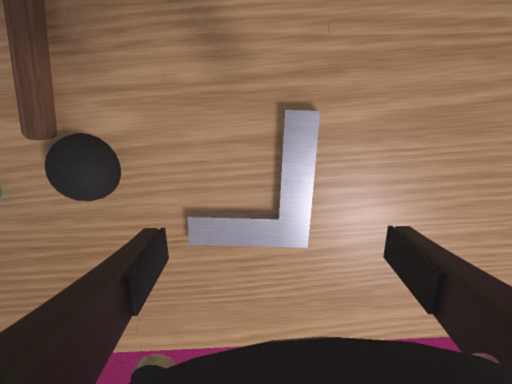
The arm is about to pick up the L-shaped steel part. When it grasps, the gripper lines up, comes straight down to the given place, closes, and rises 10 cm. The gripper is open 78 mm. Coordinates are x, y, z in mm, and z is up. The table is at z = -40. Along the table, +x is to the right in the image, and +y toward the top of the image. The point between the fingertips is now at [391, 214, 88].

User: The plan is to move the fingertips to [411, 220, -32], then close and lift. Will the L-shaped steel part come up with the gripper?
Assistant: Yes.
